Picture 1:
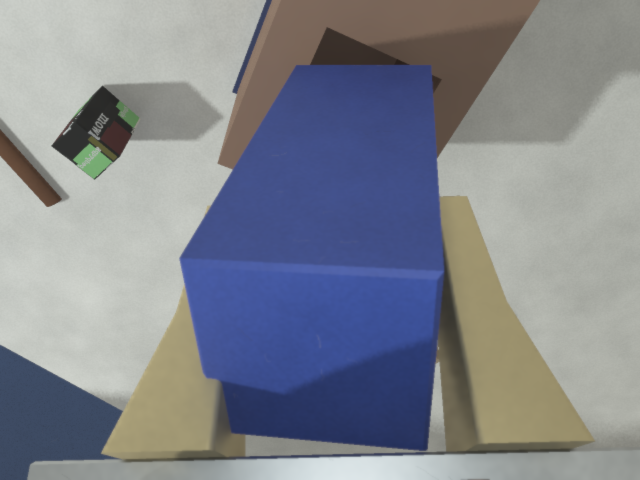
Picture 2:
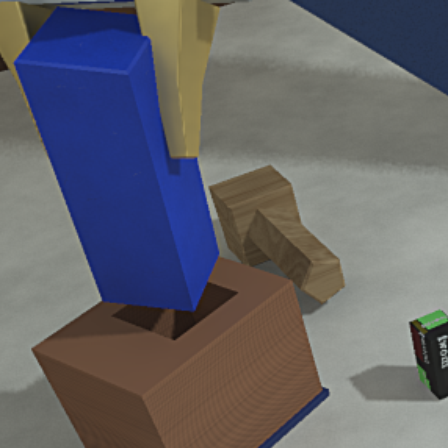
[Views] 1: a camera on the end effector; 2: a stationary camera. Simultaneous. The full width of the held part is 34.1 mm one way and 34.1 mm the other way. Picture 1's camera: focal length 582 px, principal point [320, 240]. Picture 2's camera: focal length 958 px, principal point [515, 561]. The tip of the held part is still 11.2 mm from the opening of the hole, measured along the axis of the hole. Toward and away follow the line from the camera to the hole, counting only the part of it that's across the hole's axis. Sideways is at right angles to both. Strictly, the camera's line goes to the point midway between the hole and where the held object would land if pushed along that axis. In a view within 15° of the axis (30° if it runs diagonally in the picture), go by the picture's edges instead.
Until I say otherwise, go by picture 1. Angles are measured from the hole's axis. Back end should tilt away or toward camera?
away
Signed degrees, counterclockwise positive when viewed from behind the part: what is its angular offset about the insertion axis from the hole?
+27
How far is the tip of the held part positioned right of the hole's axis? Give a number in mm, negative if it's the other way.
1
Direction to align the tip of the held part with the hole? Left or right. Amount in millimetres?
1 mm left
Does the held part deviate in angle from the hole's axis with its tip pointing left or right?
Right
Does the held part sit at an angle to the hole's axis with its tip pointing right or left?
Right
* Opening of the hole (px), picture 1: [357, 108]
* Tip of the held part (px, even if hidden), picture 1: [362, 127]
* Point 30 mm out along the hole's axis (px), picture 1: [362, 162]
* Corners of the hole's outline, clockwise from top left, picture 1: [326, 26], [442, 79], [382, 178], [277, 136]
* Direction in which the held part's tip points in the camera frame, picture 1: [0.14, -0.54, 0.83]
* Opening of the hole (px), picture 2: [175, 304]
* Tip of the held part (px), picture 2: [163, 278]
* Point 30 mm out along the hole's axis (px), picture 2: [147, 233]
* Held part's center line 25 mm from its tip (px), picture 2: [145, 221]
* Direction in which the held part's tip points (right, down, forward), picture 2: [-0.06, 0.57, 0.82]
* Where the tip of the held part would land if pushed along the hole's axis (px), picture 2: [173, 303]
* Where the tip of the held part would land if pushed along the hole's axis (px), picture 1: [360, 109]
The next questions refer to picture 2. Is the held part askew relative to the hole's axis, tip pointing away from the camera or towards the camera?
Away
